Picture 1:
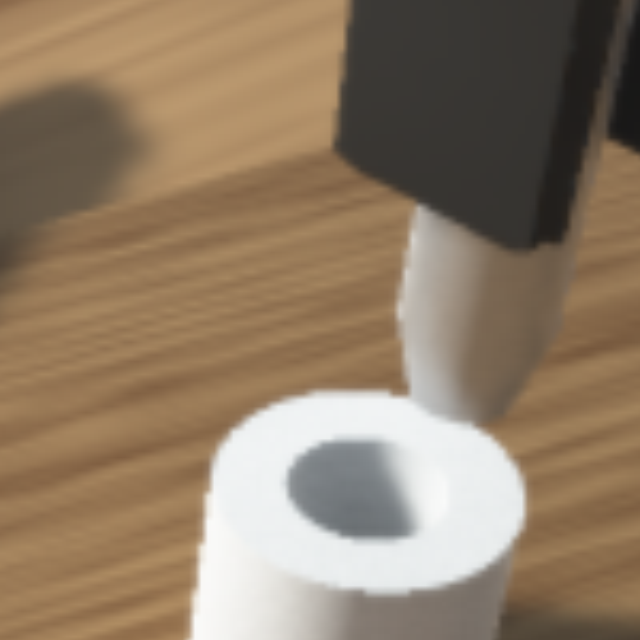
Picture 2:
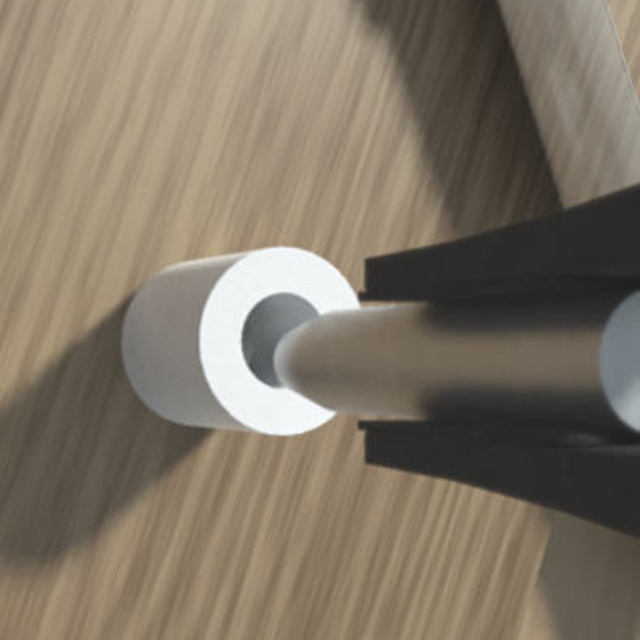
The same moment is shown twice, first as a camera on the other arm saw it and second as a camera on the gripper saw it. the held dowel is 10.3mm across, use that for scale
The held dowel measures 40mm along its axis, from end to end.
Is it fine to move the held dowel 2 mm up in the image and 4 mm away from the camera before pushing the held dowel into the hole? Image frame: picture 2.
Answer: Yes. It's already straight, so go ahead.
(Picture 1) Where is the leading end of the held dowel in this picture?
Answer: [462, 391]
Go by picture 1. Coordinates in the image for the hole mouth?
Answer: [367, 488]
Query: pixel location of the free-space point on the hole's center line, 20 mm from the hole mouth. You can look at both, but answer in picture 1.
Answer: [410, 250]
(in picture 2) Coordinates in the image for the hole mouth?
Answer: [284, 341]
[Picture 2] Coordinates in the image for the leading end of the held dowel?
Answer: [303, 361]
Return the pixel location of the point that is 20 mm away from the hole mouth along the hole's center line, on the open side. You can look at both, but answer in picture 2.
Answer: [409, 337]
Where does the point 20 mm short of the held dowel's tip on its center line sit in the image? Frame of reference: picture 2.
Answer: [445, 361]
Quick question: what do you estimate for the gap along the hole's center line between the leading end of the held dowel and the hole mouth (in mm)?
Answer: 10
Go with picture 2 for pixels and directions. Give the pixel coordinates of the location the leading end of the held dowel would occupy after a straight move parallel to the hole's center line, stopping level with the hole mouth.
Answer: [249, 361]
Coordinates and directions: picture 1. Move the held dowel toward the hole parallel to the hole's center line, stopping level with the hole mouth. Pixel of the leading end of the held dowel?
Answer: [439, 503]
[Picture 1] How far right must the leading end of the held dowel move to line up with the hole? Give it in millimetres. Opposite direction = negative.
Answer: -5
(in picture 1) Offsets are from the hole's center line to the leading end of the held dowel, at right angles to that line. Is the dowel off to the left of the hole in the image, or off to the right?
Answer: It's off to the right.
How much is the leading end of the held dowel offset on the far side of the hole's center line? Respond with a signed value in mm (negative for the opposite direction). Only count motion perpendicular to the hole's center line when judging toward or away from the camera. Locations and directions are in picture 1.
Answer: 0
